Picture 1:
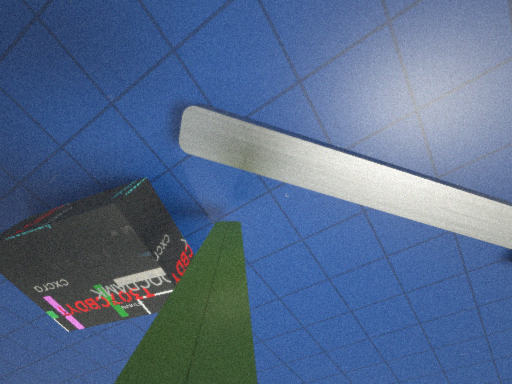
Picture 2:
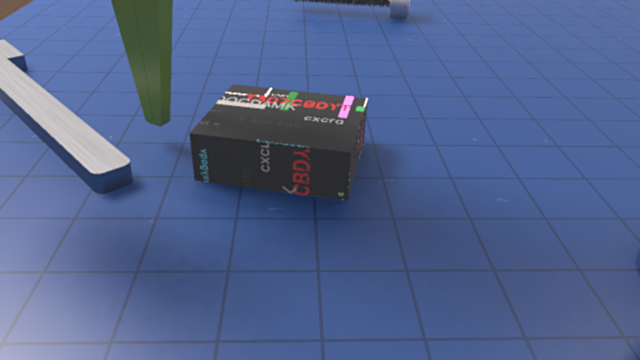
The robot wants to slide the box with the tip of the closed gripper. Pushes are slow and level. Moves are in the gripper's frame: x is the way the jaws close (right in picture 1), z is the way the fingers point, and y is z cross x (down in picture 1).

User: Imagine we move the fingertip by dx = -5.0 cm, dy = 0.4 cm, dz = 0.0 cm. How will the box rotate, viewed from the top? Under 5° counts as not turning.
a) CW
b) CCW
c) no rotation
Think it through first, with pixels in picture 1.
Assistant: The push goes from (229, 225) to (137, 231).
In picture 1, it goes mostly left.
The center of mass is at (104, 259).
The push's line passes above the center of mass.
Pushing left, above the center of mass, turns it counterclockwise.
Answer: b

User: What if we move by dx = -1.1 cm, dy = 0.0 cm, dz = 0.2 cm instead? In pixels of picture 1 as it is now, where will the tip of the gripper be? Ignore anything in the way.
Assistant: (209, 223)
